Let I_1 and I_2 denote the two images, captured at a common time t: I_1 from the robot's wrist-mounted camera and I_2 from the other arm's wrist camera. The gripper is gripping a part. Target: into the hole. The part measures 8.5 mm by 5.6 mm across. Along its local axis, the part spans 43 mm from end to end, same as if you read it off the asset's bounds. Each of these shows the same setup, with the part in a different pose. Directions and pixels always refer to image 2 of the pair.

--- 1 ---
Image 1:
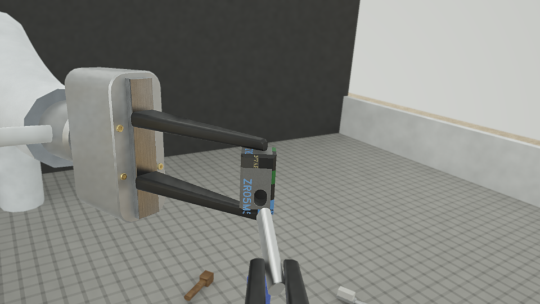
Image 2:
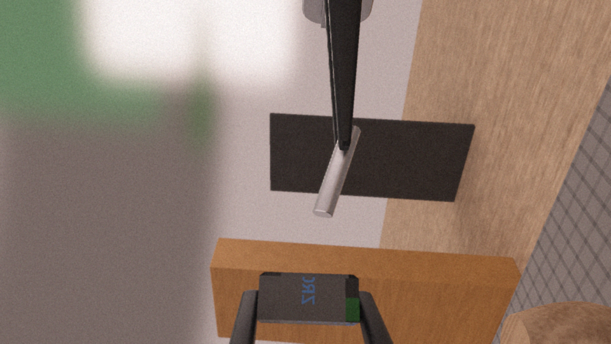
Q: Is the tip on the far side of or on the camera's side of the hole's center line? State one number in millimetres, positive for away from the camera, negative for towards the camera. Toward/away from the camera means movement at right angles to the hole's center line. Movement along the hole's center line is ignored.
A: +1.2
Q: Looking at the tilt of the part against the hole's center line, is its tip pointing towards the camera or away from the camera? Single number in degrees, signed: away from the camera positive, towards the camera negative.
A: -9
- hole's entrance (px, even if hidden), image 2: [327, 277]

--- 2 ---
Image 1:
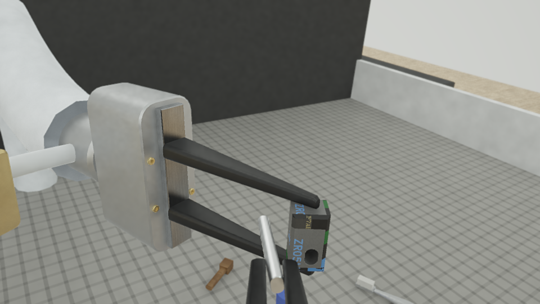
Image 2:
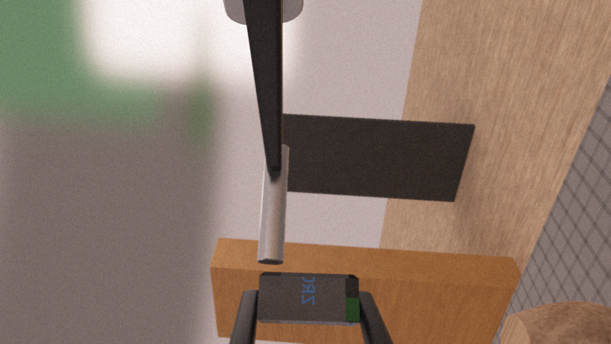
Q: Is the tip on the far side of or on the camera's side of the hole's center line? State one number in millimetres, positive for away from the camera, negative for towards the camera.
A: -25.0
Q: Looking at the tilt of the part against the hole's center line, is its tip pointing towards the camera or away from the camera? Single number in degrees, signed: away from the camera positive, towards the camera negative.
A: -7
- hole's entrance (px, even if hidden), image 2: [327, 277]
